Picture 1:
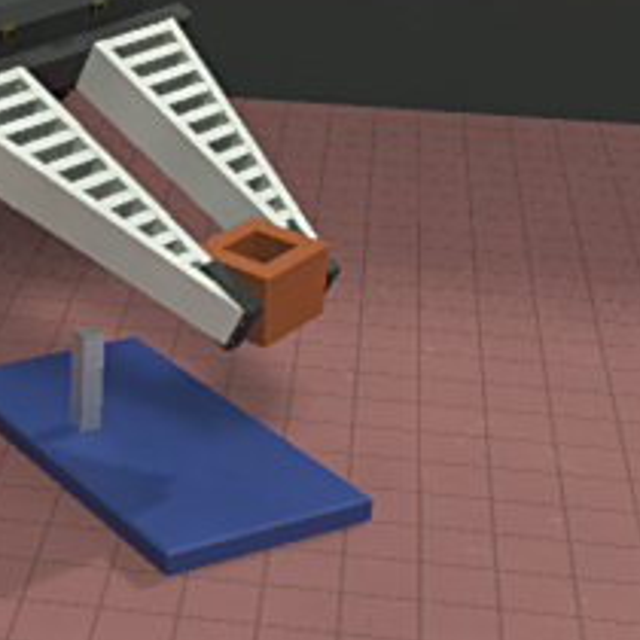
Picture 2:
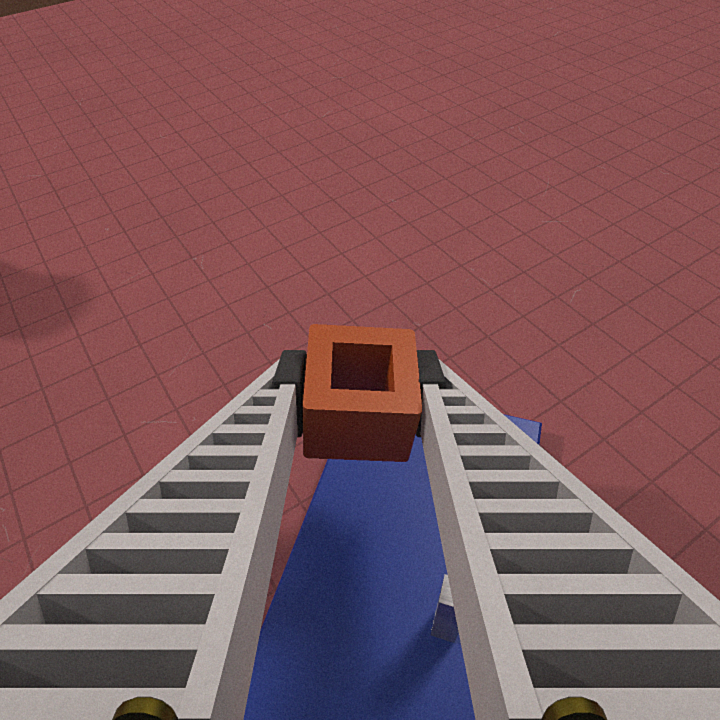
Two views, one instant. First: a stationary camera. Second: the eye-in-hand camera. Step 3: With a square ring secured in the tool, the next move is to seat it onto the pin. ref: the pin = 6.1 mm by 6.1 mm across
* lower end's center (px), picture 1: [256, 315]
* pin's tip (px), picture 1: [88, 330]
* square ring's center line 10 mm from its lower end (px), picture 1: [258, 280]
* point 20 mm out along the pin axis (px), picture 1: [90, 258]
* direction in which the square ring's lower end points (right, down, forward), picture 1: [0.04, 0.78, 0.63]
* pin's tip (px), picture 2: [455, 592]
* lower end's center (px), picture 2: [356, 417]
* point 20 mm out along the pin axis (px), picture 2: [466, 558]
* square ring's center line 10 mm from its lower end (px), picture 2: [359, 392]
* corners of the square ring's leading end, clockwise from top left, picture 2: [308, 376], [403, 381], [409, 463], [302, 458]
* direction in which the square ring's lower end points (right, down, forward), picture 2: [-0.08, 0.66, 0.75]
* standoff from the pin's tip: 9.9 mm
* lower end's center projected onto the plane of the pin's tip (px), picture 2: [357, 438]
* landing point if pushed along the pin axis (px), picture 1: [253, 351]
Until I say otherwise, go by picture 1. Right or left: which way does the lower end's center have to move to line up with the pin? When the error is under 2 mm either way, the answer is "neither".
left
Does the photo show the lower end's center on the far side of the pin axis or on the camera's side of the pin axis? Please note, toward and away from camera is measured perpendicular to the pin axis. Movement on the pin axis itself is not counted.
camera's side
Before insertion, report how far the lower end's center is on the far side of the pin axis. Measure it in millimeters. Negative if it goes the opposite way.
-8.0
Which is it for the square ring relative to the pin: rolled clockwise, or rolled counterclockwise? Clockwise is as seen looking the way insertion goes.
counterclockwise
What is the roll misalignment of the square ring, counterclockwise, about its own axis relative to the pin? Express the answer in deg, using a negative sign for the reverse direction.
+17
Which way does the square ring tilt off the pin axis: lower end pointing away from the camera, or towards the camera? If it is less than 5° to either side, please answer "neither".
away
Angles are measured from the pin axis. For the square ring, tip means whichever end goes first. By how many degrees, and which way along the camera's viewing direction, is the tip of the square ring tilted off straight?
6° away from the camera
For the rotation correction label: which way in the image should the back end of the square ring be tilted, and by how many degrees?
Right, 2°
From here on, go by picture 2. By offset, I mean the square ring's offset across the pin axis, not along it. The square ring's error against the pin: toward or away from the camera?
Away
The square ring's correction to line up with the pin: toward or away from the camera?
Toward
